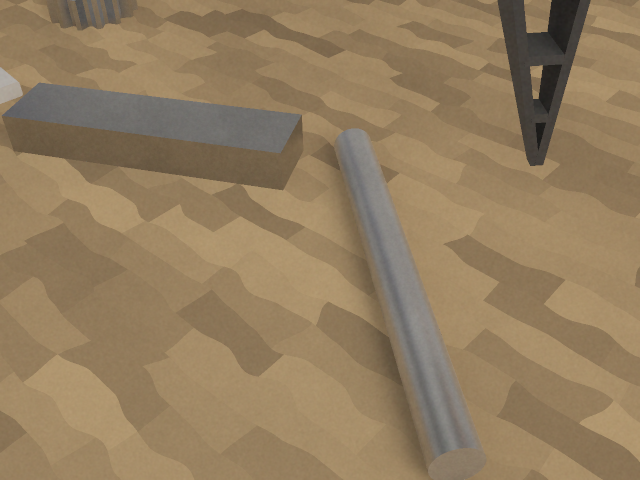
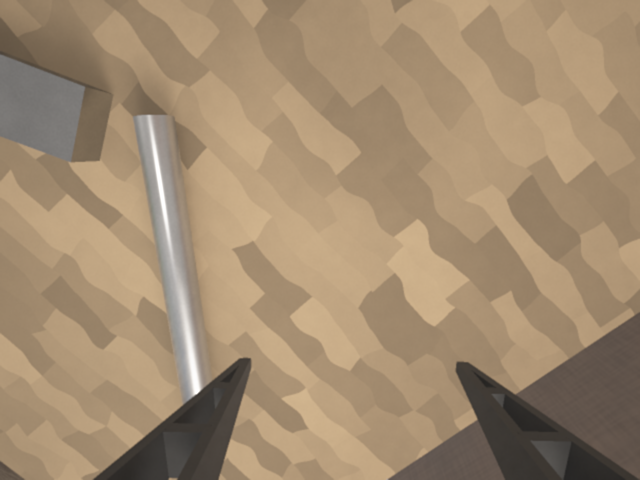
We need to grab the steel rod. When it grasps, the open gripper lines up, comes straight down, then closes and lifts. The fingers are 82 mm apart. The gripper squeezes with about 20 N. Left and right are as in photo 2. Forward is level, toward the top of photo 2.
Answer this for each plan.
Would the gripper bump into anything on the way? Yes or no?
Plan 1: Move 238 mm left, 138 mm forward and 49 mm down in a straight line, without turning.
Yes
